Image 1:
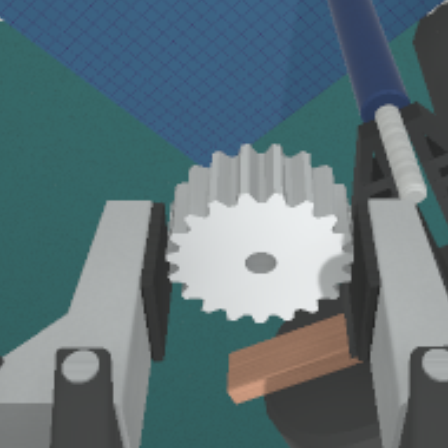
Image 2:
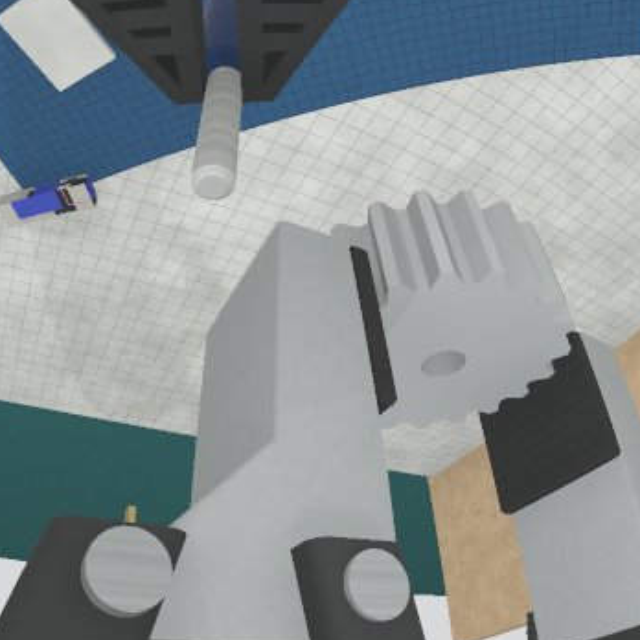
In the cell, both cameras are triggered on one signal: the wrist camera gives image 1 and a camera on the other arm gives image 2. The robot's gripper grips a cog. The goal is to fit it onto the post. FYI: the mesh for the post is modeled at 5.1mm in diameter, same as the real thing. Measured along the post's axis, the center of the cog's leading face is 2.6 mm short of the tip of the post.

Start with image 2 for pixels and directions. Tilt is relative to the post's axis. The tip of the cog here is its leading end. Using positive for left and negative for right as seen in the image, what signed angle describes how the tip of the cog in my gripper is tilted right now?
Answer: 3°
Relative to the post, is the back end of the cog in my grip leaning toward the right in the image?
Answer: Yes
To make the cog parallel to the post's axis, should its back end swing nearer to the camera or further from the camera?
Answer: nearer
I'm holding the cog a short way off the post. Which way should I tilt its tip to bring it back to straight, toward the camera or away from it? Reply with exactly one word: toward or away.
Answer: away
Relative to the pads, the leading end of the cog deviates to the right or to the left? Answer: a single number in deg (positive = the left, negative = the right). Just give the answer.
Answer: 0
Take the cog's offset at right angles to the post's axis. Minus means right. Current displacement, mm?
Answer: -24 mm
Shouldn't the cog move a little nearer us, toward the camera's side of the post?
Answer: Yes
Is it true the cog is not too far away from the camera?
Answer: No
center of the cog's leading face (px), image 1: (260, 212)
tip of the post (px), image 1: (414, 197)
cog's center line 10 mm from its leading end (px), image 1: (260, 254)
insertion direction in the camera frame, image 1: [-0.07, -0.62, 0.78]
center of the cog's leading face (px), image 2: (423, 285)
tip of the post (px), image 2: (212, 187)
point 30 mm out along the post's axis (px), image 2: (189, 422)
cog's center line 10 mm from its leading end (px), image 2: (440, 350)
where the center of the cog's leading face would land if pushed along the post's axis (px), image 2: (420, 270)
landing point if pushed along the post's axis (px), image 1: (259, 202)
